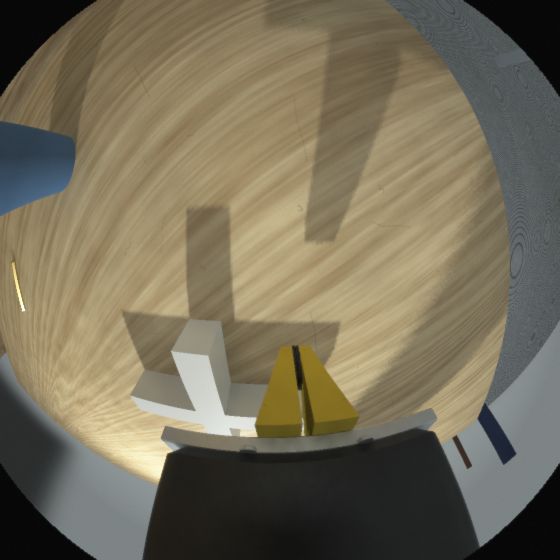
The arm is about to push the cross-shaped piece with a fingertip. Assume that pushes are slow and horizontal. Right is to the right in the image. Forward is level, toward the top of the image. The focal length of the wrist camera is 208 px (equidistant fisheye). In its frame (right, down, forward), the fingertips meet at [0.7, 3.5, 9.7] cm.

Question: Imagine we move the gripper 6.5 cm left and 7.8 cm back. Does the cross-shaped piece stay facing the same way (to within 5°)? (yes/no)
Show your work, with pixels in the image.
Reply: The push goes from [294, 352] to [204, 420].
In the image, it goes mostly left.
The center of mass is at [216, 404]. Projected to the push's height, it's at [214, 414].
The push's line passes through the center of mass.
Pushing left, through the center of mass, slides it with almost no turn.
Answer: yes

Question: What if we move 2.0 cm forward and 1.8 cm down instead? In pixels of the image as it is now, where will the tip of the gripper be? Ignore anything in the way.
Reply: [293, 299]
